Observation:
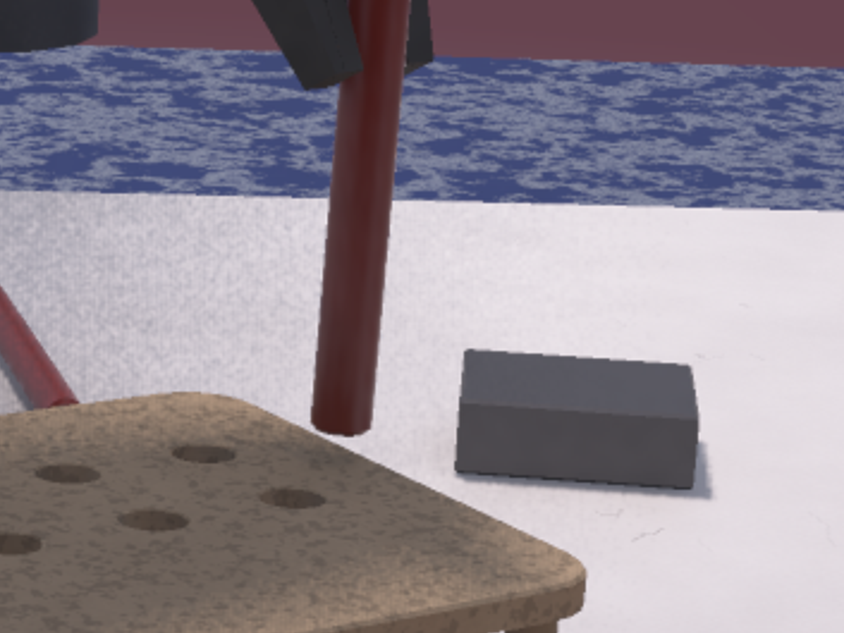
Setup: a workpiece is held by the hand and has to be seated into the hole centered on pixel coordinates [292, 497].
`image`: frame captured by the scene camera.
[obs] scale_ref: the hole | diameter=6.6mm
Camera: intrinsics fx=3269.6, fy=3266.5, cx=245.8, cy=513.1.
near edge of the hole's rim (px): (291, 507)

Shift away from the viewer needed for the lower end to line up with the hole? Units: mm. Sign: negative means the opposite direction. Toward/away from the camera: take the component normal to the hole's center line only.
-12.1

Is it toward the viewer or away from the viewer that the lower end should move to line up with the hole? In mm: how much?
toward, 12.1 mm
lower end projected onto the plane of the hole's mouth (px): (338, 463)
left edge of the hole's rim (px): (259, 495)

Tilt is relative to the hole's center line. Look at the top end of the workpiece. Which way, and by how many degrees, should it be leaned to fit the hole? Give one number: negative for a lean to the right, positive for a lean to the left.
+2°
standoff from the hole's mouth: 3.5 mm
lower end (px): (340, 430)

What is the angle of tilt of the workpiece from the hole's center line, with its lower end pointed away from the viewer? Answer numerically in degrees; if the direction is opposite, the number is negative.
-3

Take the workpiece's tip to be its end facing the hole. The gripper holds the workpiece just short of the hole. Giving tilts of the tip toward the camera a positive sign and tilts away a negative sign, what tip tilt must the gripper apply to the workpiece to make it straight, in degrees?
-3°
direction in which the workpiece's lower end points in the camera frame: [-0.08, 0.96, 0.26]
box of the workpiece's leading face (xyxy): [315, 424, 364, 436]
